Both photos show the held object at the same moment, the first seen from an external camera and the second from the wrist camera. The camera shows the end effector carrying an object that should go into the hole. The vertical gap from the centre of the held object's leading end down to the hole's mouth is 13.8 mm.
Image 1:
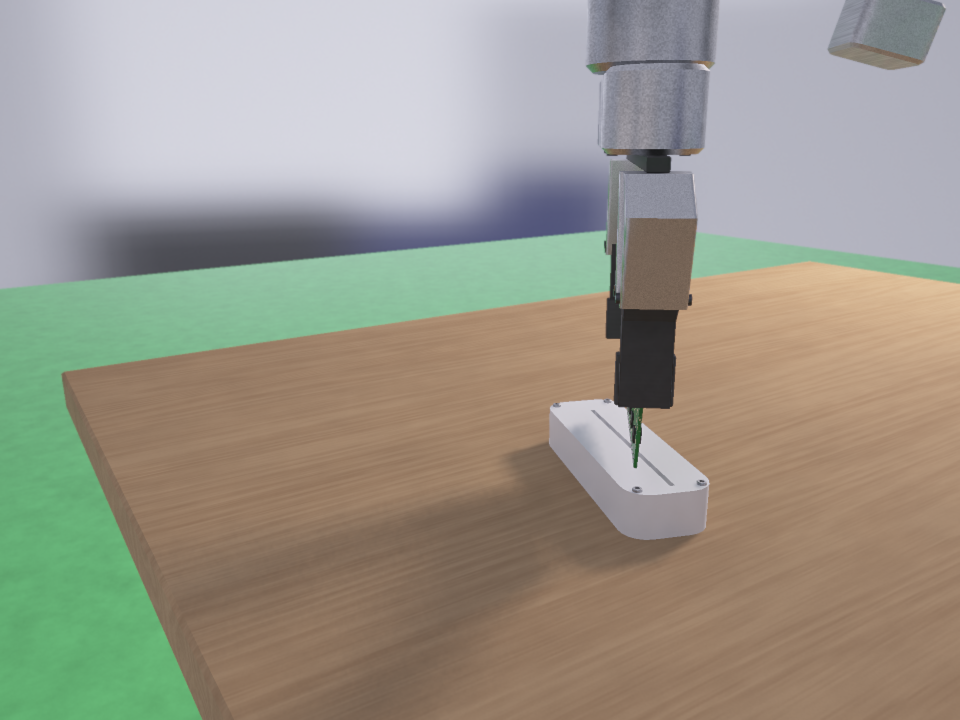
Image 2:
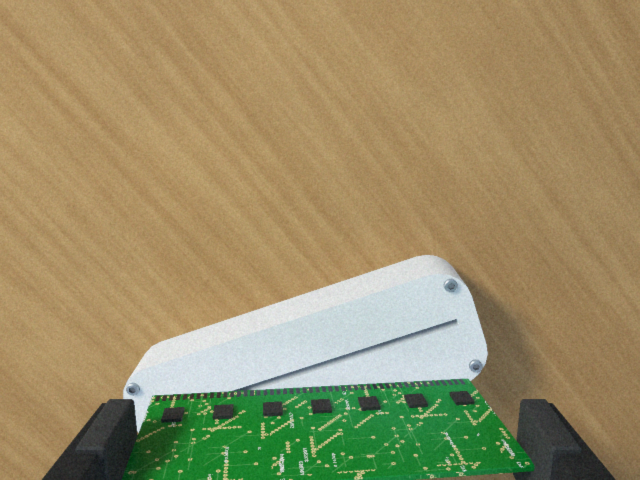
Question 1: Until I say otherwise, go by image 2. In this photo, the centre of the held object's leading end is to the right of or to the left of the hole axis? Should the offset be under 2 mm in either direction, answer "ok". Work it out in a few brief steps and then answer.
Leading end at (314, 388), hole at (314, 367)
Gap along the axis ≈ 13.8 mm
Pushed straight in, it lands at (315, 367)
Its miss has a component of 0.5 px to the right
Scale that way ≈ 2.98 px/mm
Offset = 0.5 / 2.98 = 0.2 mm
=> ok

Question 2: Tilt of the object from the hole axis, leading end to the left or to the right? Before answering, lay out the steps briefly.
Leading end at (314, 388)
30 mm back along its center line: (325, 443)
If it were straight, that would be at (313, 447)
The difference has a component of 12.5 px to the right
At about 3.82 px/mm, that's 12.5 / 3.82 = 3.3 mm
Its back end leans asin(3.3 / 30) = 6° that way, so its leading end points to the left
=> Left

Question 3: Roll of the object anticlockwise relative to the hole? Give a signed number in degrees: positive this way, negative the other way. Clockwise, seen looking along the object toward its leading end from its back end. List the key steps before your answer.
Across its leading end, its midline runs from (161, 396) to (459, 380)
Matched to the hole, that would run from (173, 442) to (454, 335)
So it's rolled about 19° clockwise
=> -19

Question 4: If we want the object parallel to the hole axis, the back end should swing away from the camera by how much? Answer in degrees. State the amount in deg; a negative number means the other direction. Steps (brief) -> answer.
If it were straight, the object would be seen about 30° from end-on
It's seen about 28° from end-on
Its back end leans 30 - 28 = 2° nearer to the camera, so its leading end points further from the camera
=> +2
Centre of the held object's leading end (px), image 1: (629, 417)
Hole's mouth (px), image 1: (627, 443)
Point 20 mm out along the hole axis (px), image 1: (629, 405)
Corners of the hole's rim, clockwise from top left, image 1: (591, 411), (595, 411), (673, 483), (668, 484)
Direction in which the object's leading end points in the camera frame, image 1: [-0.01, 0.92, 0.38]
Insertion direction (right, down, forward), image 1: [0.01, 0.96, 0.28]
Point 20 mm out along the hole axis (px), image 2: (313, 399)
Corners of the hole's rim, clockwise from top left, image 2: (181, 406), (451, 320), (453, 326), (184, 412)
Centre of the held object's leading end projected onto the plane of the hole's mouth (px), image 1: (627, 443)

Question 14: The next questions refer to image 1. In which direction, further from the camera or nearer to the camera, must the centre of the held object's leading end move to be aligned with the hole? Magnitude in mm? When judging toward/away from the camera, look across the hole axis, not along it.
Further, 0.2 mm
